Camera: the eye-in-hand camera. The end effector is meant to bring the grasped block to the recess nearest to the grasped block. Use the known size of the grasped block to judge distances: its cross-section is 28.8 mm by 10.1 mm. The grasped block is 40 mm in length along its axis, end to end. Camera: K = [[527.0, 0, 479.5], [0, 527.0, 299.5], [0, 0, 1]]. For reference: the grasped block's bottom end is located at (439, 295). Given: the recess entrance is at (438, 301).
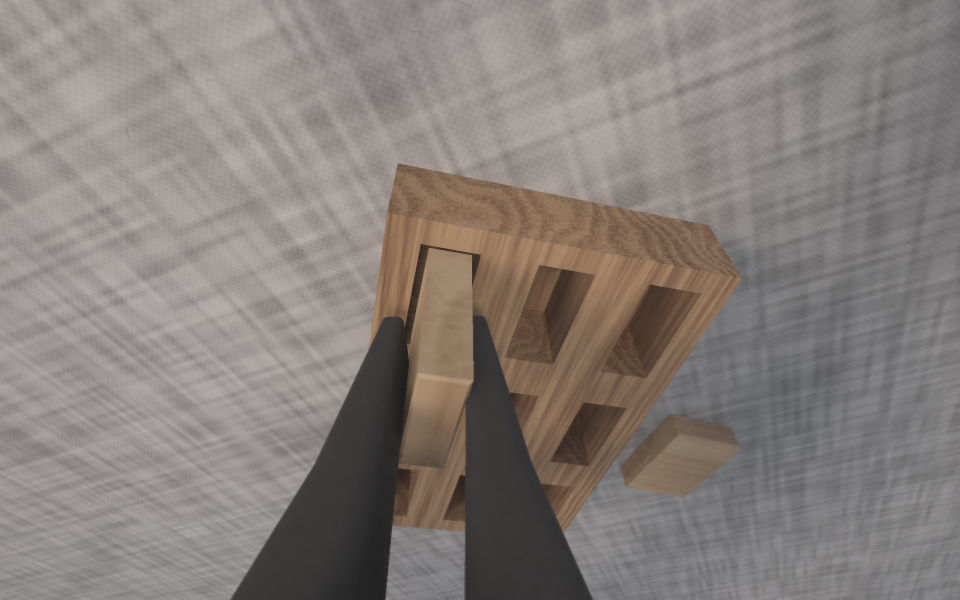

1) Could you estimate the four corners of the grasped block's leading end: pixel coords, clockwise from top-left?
(431, 248), (468, 255), (446, 336), (414, 332)
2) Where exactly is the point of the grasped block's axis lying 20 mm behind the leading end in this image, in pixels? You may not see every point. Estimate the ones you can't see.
(436, 354)
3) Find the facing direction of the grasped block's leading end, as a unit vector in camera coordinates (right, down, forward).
[-0.02, -0.65, 0.76]
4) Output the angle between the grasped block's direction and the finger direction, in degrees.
0
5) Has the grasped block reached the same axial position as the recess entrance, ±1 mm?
Yes
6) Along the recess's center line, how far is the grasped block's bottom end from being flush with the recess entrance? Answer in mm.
0.2 mm
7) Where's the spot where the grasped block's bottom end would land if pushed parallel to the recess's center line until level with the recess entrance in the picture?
(439, 295)
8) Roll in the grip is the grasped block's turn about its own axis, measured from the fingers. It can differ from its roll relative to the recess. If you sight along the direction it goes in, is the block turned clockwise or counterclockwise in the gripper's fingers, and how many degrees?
Clockwise, 13 degrees
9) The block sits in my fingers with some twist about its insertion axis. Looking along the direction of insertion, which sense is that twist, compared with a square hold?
Clockwise
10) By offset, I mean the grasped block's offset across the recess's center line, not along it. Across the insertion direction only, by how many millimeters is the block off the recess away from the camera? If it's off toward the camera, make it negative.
-2.1 mm
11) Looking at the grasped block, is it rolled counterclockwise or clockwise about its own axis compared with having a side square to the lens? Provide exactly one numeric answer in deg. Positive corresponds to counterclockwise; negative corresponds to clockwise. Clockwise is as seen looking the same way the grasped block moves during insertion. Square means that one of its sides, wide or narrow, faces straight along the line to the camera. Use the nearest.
-8
